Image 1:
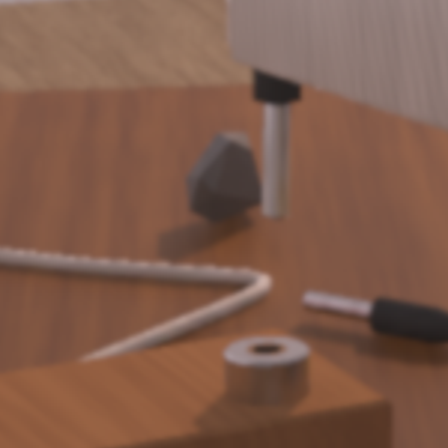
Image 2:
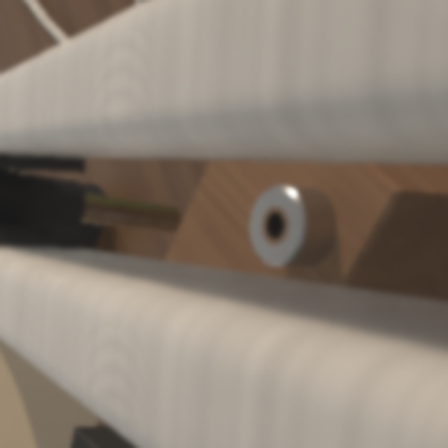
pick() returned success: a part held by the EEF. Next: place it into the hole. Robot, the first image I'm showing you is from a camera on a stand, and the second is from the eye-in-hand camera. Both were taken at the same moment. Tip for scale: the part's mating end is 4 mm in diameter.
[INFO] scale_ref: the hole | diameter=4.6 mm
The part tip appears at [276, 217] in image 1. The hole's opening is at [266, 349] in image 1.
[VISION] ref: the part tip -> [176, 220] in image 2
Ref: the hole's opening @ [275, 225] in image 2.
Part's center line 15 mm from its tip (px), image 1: [277, 118]
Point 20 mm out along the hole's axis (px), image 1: [264, 221]
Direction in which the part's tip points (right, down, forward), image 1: [-0.02, 0.99, 0.12]
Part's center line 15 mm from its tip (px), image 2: [90, 208]
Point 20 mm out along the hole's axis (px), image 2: [172, 220]
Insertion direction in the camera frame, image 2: [0.89, 0.04, 0.45]
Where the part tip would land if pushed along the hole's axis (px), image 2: [284, 225]
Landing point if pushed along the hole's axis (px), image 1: [278, 351]
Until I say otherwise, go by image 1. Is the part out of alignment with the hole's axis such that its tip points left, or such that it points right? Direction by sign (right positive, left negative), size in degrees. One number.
-2
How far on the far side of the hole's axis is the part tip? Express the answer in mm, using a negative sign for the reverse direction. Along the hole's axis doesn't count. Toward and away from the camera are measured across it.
-1.1
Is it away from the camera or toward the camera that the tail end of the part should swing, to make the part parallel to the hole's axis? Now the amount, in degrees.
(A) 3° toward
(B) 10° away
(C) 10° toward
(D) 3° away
A
